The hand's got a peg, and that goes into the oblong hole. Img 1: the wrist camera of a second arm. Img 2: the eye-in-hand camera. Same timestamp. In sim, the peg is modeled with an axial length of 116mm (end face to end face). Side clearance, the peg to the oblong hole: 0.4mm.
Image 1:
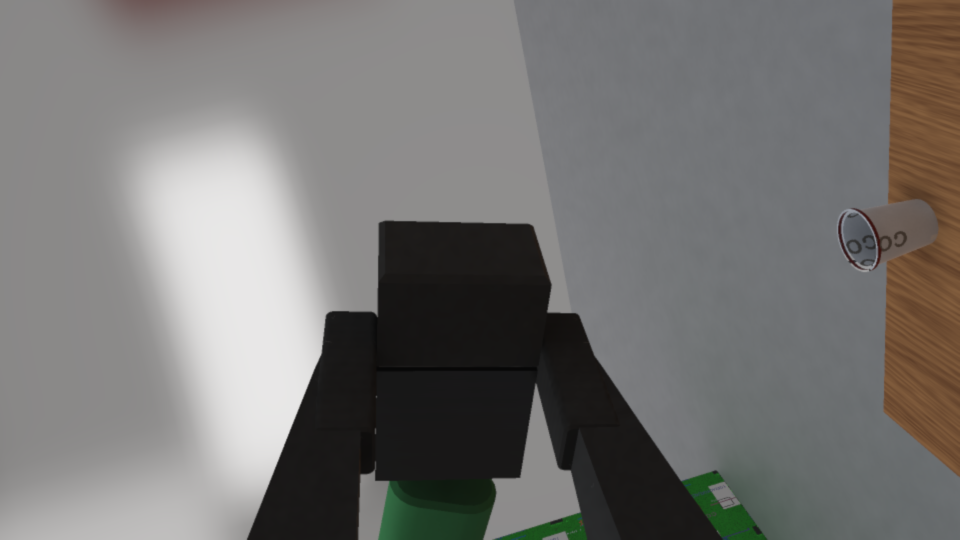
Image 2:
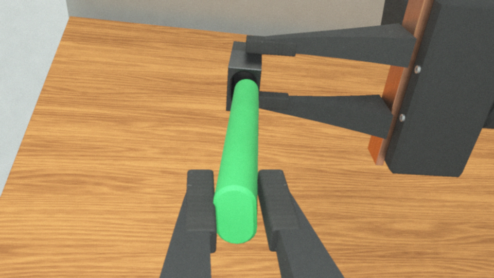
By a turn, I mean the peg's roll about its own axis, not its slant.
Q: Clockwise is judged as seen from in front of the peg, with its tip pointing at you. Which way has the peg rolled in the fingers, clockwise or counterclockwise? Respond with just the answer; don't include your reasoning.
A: clockwise

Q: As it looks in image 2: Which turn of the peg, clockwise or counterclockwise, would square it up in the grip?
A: clockwise
